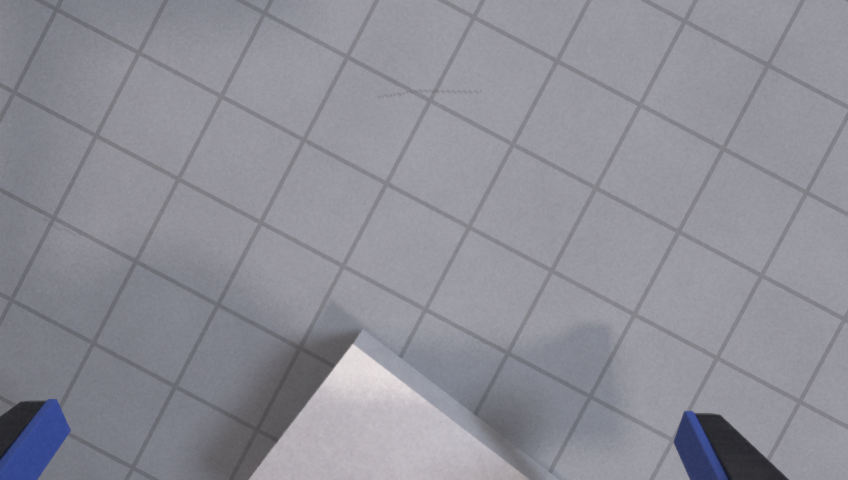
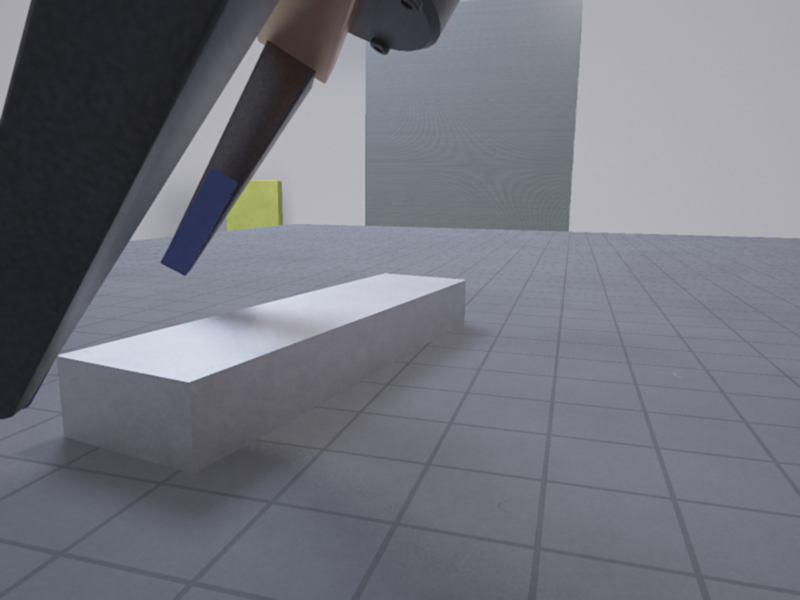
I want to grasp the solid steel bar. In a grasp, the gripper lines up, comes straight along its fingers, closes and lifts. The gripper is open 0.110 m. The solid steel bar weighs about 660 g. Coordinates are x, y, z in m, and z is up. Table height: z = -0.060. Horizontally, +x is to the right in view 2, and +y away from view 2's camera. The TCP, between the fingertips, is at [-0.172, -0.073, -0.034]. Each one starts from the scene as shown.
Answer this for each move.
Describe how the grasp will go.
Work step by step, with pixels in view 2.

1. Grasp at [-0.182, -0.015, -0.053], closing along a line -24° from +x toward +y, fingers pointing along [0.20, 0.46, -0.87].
Open fingertips: [59, 314] and [336, 351]
Their height above the table: 0.007 m
Way in: a finger hits the solid steel bar at [317, 323].
Answer: A finger hits the solid steel bar on the way in.

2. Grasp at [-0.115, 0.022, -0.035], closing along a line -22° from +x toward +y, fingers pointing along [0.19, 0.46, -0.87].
Open fingertips: [271, 254] and [551, 270]
Their height above the table: 0.025 m
Way in: clear.
Between the pads: nothing. They close 0.007 m short of it.
Answer: The fingers miss it, and close on air.
